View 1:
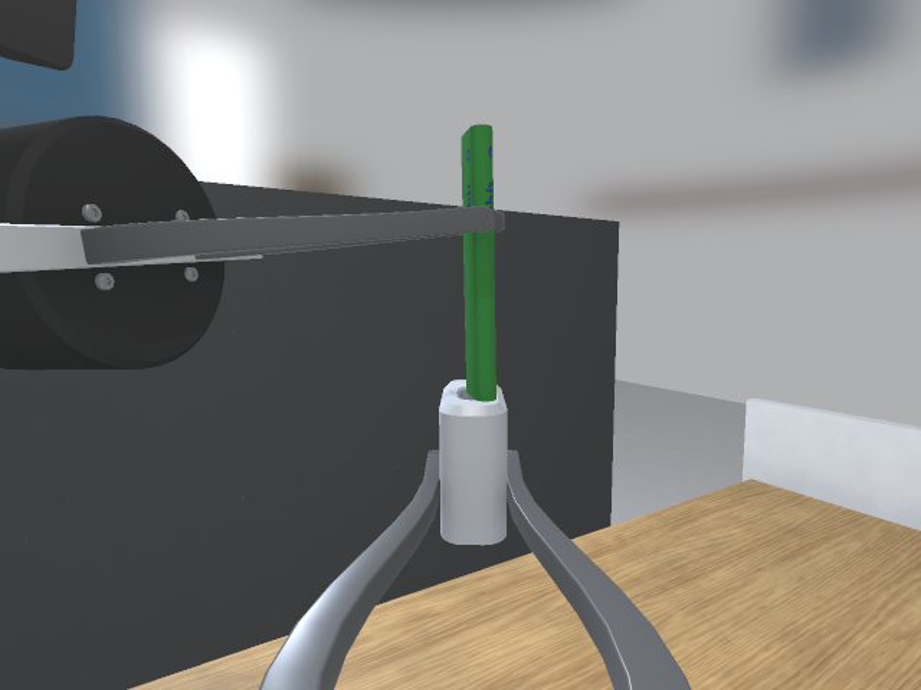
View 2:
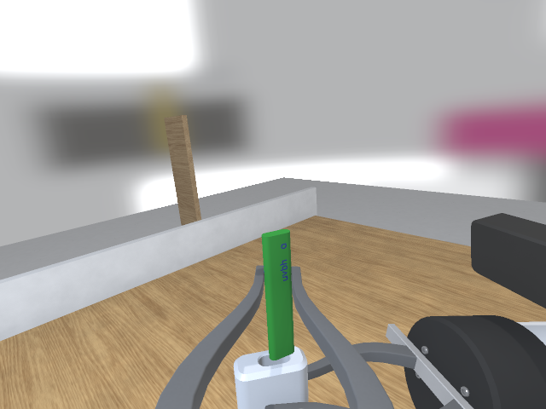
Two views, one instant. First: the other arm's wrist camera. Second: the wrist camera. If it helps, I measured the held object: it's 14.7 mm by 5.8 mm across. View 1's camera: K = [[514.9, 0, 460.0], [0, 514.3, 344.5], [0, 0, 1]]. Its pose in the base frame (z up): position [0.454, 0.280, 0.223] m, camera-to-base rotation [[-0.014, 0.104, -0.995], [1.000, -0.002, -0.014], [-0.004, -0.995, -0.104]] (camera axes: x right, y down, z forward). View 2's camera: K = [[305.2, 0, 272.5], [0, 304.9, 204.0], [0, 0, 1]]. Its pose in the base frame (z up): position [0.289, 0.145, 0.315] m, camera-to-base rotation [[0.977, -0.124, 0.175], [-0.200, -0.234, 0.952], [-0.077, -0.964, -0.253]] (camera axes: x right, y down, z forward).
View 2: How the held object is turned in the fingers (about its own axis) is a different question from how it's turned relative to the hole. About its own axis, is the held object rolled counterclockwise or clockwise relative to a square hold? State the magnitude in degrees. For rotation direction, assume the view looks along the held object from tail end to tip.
counterclockwise, 27.7°
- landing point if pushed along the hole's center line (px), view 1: (481, 396)
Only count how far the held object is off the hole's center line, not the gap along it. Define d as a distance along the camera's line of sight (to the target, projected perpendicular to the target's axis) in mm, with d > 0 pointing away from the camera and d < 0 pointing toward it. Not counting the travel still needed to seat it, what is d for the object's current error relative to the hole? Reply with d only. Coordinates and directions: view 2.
2.9
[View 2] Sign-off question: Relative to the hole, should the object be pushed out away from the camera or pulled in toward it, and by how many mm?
In toward the camera, 2.9 mm
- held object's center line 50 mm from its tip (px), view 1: (477, 211)
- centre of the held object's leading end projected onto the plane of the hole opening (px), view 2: (281, 353)
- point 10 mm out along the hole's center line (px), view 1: (473, 358)
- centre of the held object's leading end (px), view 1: (481, 395)
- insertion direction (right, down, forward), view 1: [0.01, 0.99, 0.13]
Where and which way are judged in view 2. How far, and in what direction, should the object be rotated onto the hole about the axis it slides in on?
14.7 degrees clockwise
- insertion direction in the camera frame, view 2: [0.05, 0.97, 0.25]
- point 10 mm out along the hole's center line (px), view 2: (273, 342)
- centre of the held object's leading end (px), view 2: (281, 353)
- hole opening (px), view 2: (274, 358)
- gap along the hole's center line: 0.2 mm
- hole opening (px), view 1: (473, 392)
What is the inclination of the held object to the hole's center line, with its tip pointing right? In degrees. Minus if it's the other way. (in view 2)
-0.2
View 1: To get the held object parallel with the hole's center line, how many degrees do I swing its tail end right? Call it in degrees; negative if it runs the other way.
0.9
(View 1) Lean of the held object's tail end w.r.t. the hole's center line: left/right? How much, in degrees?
left, 0.9°
